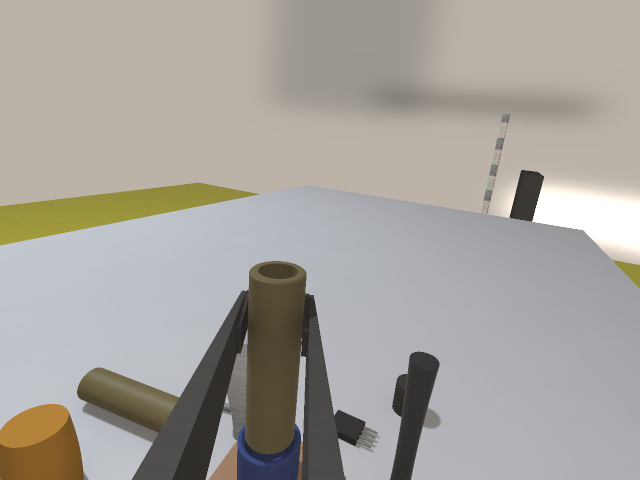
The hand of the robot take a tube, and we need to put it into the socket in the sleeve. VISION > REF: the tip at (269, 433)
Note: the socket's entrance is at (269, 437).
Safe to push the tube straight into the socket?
Yes. It's lined up and straight, so guide it straight in.

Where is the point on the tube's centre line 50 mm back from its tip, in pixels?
(274, 354)

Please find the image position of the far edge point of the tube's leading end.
(270, 414)

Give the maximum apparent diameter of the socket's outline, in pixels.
50 px

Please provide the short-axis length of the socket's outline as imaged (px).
40 px

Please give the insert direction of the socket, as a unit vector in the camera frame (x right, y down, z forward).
[-0.09, 0.95, 0.30]

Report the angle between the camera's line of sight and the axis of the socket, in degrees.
44°

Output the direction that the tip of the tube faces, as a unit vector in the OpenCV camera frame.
[-0.09, 0.95, 0.30]

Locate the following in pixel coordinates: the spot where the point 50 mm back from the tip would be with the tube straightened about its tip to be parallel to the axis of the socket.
(274, 354)

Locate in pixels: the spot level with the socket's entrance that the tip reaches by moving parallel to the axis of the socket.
(269, 437)
